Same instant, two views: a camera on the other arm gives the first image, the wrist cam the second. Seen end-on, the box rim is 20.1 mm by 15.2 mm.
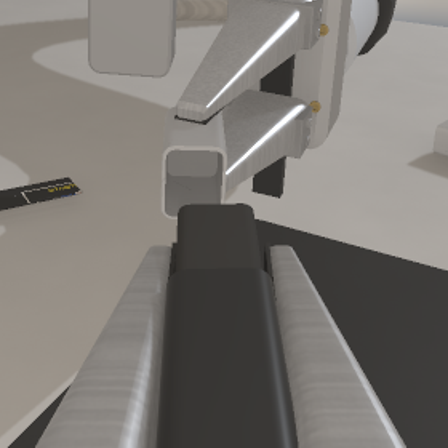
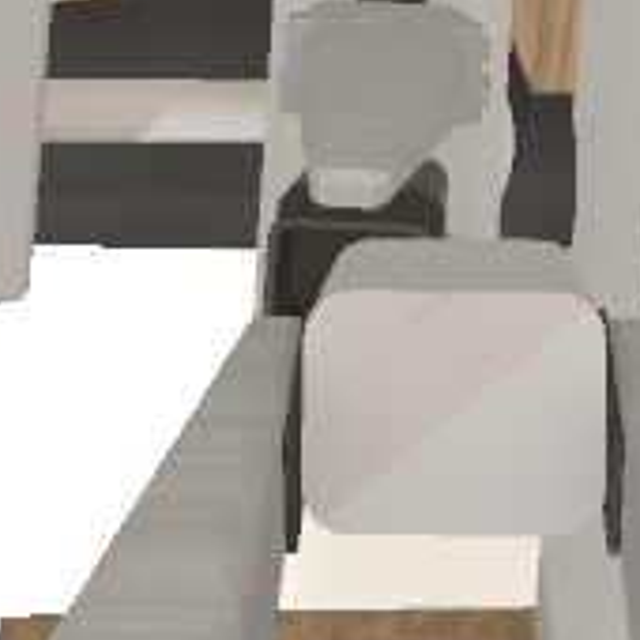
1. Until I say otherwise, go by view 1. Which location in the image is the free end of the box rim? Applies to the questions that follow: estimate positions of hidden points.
[216, 247]

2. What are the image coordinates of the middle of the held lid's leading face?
[193, 184]

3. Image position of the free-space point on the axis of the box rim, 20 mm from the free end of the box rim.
[213, 197]

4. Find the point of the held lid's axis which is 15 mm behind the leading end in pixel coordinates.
[193, 159]

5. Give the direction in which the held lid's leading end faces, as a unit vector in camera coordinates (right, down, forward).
[0.05, 0.30, -0.95]

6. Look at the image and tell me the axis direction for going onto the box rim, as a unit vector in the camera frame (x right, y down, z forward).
[0.03, 0.30, -0.95]

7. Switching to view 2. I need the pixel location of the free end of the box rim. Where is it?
[346, 284]

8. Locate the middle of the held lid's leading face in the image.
[454, 337]

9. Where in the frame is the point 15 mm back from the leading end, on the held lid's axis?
[454, 373]

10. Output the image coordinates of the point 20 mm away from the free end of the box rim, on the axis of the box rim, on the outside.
[334, 317]

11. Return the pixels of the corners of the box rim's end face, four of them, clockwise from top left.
[268, 217], [432, 226], [425, 352], [260, 343]

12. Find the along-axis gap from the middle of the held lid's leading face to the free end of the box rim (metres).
0.0502

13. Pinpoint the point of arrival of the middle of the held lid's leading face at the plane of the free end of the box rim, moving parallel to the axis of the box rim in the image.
[455, 251]

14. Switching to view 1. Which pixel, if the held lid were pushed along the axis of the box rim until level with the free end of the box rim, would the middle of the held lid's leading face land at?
[192, 302]

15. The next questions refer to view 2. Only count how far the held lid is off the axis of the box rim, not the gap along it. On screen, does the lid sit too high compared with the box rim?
Yes

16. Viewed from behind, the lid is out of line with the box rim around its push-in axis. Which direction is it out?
Counterclockwise

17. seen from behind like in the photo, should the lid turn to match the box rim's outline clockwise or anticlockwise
clockwise

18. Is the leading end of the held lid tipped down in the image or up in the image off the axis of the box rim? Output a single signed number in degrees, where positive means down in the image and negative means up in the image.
+1

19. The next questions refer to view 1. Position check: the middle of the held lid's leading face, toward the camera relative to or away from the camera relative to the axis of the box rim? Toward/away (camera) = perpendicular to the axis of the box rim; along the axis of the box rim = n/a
away

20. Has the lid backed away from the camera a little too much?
Yes
